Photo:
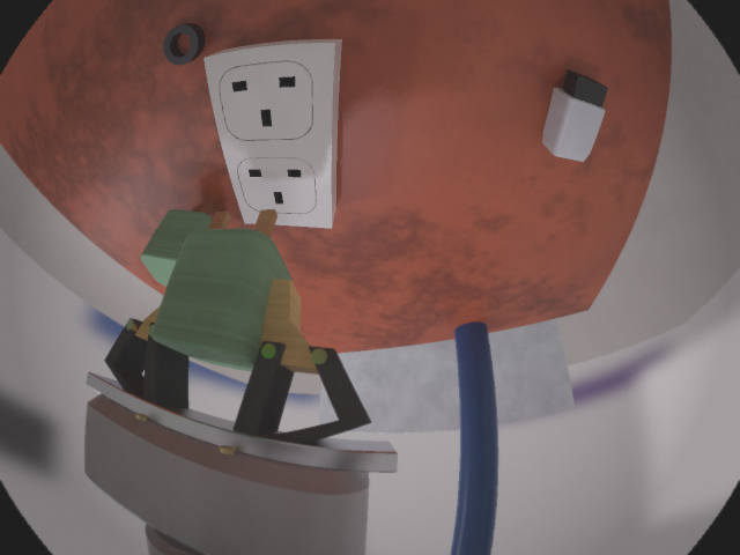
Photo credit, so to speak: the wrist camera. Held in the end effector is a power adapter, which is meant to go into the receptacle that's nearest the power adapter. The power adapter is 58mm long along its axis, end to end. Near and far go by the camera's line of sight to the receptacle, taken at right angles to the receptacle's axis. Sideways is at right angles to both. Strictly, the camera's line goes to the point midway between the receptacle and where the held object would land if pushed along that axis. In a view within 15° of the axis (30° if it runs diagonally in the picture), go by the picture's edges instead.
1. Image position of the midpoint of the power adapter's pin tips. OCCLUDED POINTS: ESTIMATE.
(253, 227)
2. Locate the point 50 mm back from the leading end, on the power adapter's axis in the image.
(221, 338)
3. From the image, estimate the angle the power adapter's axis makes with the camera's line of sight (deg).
56 degrees
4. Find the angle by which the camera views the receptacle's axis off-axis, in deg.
41 degrees
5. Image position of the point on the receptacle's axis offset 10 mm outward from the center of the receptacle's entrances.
(271, 199)
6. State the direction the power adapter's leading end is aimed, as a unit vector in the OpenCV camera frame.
[0.04, -0.88, 0.48]
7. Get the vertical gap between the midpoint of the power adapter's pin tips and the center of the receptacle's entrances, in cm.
3.53 cm
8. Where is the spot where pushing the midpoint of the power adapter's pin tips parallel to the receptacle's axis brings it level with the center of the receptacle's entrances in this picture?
(275, 180)
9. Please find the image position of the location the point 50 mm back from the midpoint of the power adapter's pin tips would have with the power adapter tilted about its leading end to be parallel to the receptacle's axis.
(214, 333)
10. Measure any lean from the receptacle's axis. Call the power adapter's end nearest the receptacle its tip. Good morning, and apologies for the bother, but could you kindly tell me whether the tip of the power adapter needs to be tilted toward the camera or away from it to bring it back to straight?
Away
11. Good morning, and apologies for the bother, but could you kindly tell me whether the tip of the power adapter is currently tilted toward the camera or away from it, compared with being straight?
Toward
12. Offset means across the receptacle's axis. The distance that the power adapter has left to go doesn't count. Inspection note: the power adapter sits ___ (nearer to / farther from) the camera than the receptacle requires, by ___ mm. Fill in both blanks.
Nearer to, 4.2 mm
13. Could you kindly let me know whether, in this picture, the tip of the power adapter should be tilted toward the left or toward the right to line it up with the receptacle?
The tip should be tilted toward the right.
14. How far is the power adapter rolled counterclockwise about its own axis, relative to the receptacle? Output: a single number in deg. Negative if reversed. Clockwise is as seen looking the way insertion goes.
+4
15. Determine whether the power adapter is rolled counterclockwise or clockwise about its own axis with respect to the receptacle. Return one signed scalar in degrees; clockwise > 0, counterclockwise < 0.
-4
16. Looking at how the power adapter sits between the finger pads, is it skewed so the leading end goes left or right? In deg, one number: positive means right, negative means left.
0
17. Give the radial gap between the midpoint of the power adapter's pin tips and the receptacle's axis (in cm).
0.49 cm
